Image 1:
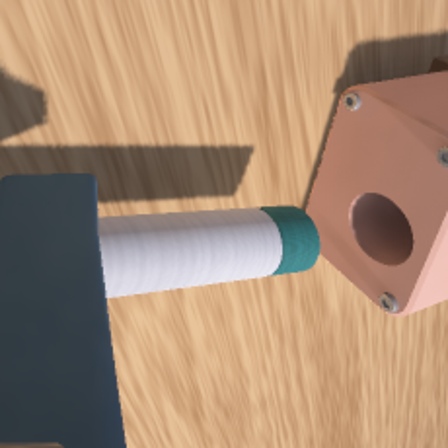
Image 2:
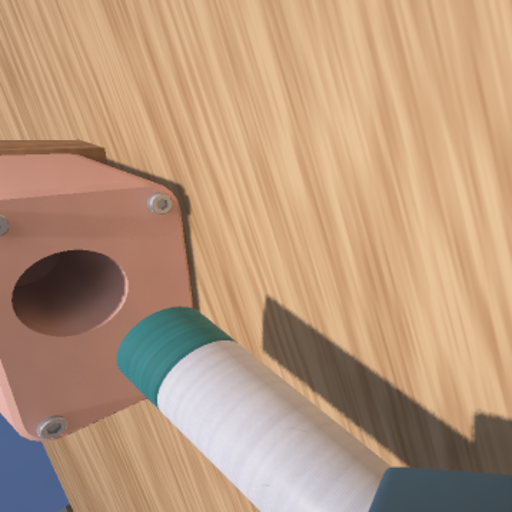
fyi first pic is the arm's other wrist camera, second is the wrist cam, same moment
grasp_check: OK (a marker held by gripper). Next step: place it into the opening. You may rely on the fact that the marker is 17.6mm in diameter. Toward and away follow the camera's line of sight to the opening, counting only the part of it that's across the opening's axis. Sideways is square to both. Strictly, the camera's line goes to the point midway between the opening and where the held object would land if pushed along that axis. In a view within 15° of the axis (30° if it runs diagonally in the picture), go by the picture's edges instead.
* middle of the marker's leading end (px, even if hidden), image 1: (295, 237)
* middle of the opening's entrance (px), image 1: (379, 228)
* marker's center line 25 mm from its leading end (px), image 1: (227, 244)
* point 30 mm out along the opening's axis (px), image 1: (301, 251)
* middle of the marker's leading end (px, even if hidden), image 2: (162, 340)
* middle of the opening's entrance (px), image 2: (75, 293)
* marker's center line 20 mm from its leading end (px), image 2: (221, 393)
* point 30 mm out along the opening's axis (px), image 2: (144, 339)
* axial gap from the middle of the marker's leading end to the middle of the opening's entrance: 29.6 mm
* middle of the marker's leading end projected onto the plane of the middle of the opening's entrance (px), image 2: (94, 296)
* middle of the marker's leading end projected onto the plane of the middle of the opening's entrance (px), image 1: (371, 215)
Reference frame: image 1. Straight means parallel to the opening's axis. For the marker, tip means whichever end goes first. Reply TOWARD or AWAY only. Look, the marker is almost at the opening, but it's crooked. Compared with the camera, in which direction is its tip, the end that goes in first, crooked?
AWAY
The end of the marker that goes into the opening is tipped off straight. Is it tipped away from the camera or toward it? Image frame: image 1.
away
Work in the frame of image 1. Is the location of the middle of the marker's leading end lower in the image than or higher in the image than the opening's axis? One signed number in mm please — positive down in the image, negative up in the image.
-3.9
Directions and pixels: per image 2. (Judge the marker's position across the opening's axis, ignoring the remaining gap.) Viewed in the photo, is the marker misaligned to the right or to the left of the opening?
Right
